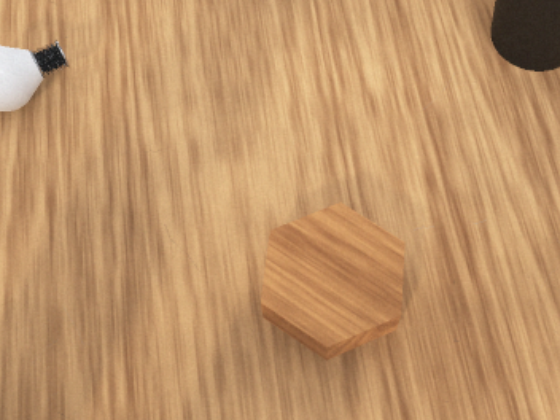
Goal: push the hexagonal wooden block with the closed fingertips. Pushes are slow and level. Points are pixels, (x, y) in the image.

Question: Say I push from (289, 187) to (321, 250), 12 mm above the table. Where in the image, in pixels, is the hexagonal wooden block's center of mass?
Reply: (333, 280)

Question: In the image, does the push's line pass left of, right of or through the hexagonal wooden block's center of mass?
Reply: Through it

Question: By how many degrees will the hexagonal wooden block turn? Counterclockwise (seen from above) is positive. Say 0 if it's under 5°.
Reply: 0
